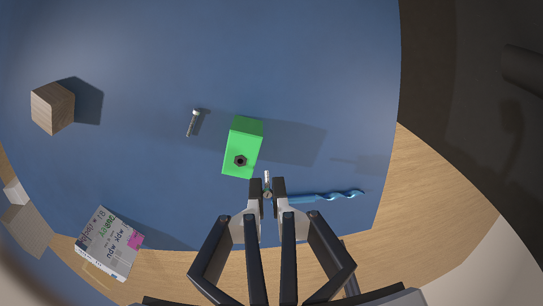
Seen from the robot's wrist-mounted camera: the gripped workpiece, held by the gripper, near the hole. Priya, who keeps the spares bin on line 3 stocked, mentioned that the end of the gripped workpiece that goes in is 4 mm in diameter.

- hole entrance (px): x=240, y=161
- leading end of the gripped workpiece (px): x=266, y=171
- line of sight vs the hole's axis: 32.5°
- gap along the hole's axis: 1 mm
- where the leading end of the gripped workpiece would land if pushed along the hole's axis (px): x=266, y=171
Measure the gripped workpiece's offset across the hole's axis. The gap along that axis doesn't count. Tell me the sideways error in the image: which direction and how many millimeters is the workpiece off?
Right, 22 mm
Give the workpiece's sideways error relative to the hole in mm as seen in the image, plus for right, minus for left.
+22 mm
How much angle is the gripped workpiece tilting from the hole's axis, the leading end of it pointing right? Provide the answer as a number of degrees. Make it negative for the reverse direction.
0.0
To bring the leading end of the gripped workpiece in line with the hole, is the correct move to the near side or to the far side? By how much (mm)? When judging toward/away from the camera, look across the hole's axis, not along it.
9 mm to the near side
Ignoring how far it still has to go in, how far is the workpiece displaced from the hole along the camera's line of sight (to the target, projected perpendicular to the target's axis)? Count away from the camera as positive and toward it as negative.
+9 mm
